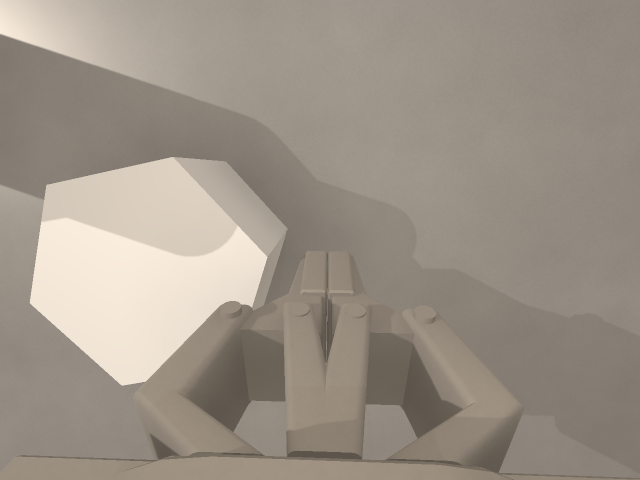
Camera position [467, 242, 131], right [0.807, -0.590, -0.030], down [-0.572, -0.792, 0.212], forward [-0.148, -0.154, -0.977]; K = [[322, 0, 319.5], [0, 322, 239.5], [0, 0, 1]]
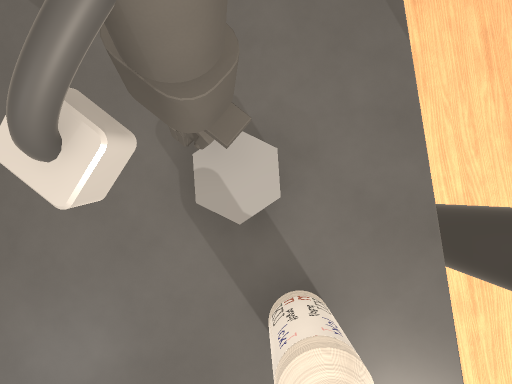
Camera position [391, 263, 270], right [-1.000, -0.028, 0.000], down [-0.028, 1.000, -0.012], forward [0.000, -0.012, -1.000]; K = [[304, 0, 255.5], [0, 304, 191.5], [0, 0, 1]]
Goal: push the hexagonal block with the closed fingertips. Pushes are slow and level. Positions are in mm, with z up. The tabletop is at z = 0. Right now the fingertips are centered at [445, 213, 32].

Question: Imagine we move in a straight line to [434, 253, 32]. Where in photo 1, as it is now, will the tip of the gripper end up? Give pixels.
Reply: [223, 205]

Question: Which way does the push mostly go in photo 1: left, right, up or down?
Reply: left

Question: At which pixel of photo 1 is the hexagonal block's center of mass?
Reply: [180, 259]

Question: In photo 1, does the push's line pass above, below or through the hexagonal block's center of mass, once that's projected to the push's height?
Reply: Above it

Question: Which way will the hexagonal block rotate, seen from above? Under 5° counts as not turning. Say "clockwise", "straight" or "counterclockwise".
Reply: counterclockwise
